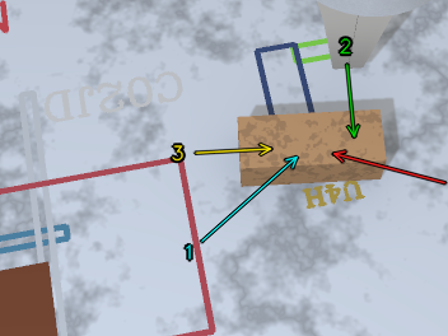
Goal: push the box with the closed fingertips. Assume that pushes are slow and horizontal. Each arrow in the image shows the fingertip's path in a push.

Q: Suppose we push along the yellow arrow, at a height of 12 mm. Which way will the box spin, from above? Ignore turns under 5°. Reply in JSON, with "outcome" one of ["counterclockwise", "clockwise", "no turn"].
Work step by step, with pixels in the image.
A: The push goes from (195, 152) to (270, 148).
In the image, it goes mostly right.
The center of mass is at (309, 148).
The push's line passes through the center of mass.
Pushing right, through the center of mass, slides it with almost no turn.
Answer: {"outcome": "no turn"}
